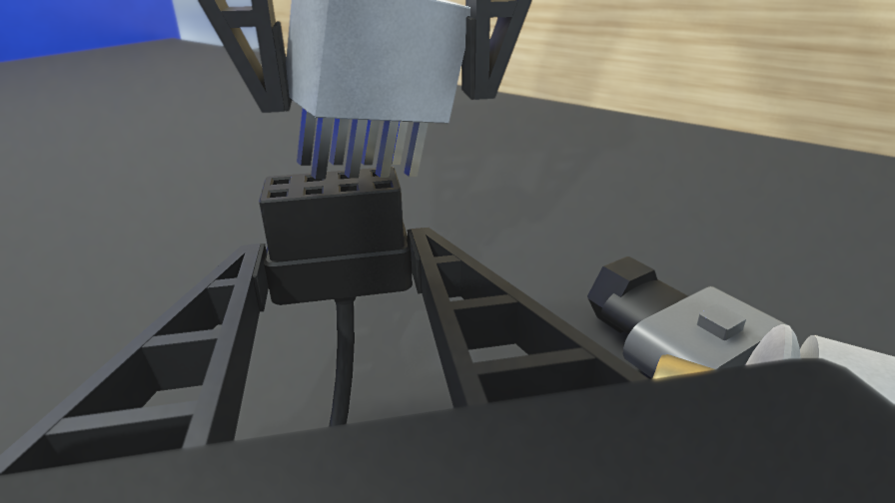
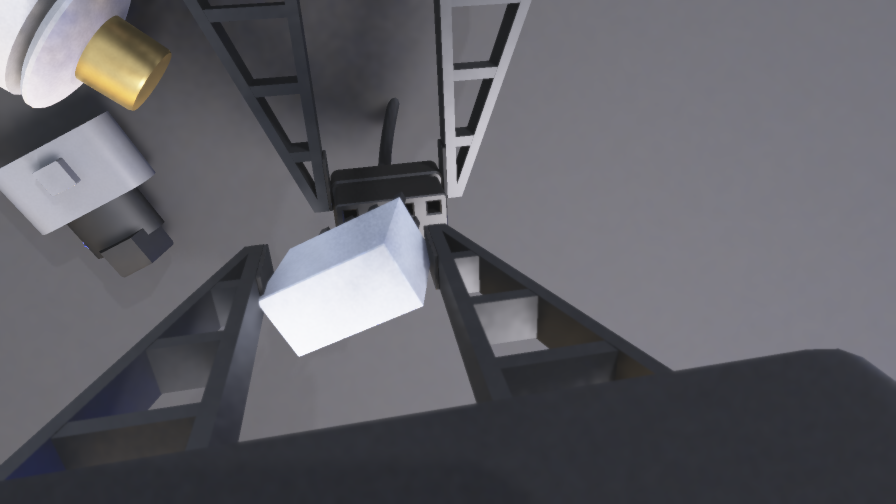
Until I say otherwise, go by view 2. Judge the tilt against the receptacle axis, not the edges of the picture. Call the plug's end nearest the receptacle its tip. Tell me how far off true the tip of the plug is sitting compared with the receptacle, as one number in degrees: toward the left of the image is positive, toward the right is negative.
-13°
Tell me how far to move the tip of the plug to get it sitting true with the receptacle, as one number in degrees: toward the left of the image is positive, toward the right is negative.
13°
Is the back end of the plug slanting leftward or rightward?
It slants leftward.
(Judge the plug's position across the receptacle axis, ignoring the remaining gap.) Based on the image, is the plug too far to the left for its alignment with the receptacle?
Yes
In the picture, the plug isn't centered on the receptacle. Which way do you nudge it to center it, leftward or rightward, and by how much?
Rightward, 6.7 mm
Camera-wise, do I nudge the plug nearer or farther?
farther
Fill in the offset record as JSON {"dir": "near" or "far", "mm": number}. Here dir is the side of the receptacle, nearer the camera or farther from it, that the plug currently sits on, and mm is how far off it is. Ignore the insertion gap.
{"dir": "near", "mm": 2.5}
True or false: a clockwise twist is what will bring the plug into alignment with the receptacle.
True
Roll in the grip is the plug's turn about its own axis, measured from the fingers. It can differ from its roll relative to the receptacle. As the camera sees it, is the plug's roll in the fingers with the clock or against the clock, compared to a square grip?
against the clock
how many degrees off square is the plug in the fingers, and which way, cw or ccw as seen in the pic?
25° ccw
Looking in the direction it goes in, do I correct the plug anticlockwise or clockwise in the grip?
clockwise
